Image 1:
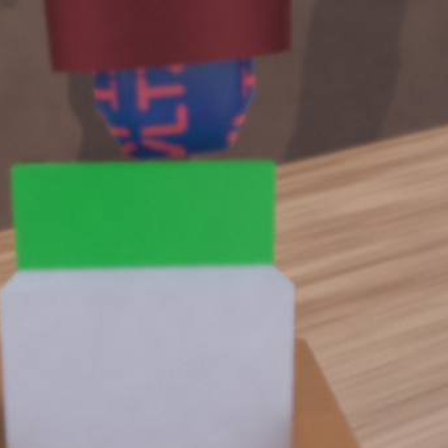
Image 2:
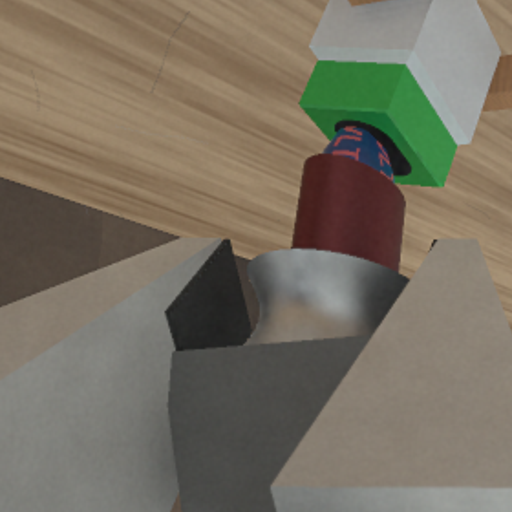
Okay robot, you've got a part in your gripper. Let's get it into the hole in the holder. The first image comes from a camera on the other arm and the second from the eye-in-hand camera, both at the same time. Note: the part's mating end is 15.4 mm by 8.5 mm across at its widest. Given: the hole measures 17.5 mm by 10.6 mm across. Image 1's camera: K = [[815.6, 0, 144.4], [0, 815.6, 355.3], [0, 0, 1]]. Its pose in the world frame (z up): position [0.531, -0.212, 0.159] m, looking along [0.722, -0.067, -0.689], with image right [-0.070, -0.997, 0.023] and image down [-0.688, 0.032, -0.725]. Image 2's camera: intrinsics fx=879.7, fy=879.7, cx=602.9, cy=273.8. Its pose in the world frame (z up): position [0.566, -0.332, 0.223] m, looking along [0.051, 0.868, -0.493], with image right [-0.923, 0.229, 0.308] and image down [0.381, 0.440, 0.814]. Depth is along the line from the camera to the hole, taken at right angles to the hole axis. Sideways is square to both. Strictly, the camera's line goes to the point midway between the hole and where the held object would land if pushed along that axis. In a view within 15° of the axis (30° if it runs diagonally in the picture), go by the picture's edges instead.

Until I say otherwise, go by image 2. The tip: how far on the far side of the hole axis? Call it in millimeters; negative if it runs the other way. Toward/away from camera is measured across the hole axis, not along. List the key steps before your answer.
Image 2: tip at [362, 143], hole at [374, 149]
Image 1: tip at [178, 150], hole at [140, 164]
Let g be the gap along the axis, d the offset away from image 2's camera, and s the offset to the right in image 2
s ≈ -2.2 mm
In image 2 it looks -0.3 mm out along the axis: 0.9 g + 0.44 d = -0.3
In image 1 it looks 3.8 mm across the axis (right is positive): -0.83 d - 0.55 s = 3.8
Solving: g = 1.2 mm, d = -3.1 mm
Final answer: -3.1

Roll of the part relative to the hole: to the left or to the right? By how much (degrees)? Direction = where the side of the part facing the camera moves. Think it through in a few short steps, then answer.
Across its tip, its midline runs from [347, 145] to [377, 141]
Matched to the hole, that would run from [346, 145] to [378, 141]
So it's rolled about 2° to the left
Final answer: Left, 2 degrees

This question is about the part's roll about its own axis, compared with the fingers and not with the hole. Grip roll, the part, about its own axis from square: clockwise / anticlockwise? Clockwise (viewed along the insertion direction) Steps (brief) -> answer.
Across its tip, its midline runs from [347, 145] to [377, 141]
Square in the fingers, that would run from [345, 143] to [379, 143]
So it's rolled about 15° anticlockwise
Final answer: Anticlockwise

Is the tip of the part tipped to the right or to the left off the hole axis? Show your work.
Tip at [362, 143]
30 mm back along its center line: [341, 310]
If it were straight, that would be at [299, 303]
The difference has a component of 41.7 px to the right
At about 6.67 px/mm, that's 41.7 / 6.67 = 6.3 mm
Its back end leans asin(6.3 / 30) = 12° that way, so its tip points to the left
Final answer: Left
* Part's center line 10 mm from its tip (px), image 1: [171, 42]
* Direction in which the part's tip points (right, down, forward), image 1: [0.08, 0.91, 0.41]
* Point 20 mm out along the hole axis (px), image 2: [334, 251]
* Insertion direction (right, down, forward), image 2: [0.22, -0.89, 0.39]
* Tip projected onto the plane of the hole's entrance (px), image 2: [364, 136]
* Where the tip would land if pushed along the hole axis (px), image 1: [178, 163]
